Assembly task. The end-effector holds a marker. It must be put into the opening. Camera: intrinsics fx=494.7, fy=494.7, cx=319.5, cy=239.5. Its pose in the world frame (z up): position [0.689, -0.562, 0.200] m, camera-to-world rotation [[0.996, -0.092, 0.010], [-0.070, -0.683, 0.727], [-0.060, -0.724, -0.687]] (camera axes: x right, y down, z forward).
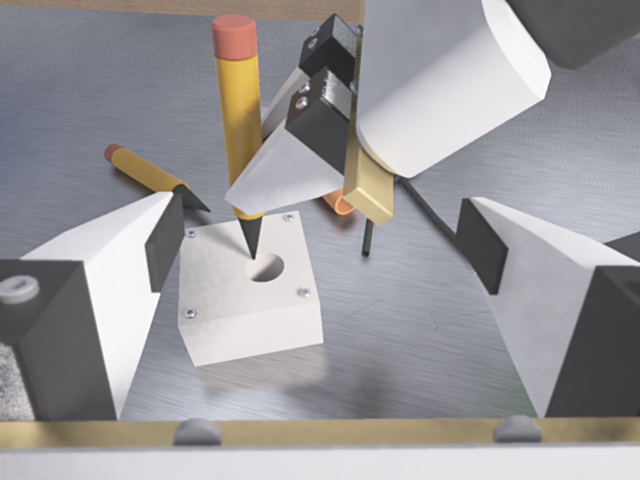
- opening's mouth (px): x=264, y=267
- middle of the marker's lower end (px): x=253, y=259
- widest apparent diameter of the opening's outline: 41 px
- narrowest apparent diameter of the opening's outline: 29 px
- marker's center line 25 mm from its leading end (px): x=250, y=218
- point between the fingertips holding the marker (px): x=242, y=185
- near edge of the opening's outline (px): x=267, y=281
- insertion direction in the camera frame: [0.06, 0.72, 0.69]
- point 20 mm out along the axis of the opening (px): x=258, y=236
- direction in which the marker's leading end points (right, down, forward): [-0.02, 0.75, 0.66]
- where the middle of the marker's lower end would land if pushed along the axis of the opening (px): x=254, y=259
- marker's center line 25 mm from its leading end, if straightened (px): x=245, y=220

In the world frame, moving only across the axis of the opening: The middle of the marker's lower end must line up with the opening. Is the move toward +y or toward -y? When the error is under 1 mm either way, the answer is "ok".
-y

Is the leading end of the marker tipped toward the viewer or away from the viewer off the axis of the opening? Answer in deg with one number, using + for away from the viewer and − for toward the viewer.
-1

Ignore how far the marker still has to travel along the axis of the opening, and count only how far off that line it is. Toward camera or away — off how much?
6.2 mm away from the camera.

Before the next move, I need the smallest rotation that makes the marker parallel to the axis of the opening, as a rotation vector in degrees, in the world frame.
[2, -5, 0]

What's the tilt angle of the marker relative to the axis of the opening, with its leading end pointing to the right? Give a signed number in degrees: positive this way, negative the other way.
-5

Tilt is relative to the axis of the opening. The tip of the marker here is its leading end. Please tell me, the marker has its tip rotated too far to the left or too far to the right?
Too far to the left.

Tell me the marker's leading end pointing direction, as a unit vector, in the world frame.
[-0.09, -0.03, -1.00]

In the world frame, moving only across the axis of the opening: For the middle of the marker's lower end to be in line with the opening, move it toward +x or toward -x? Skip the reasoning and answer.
+x
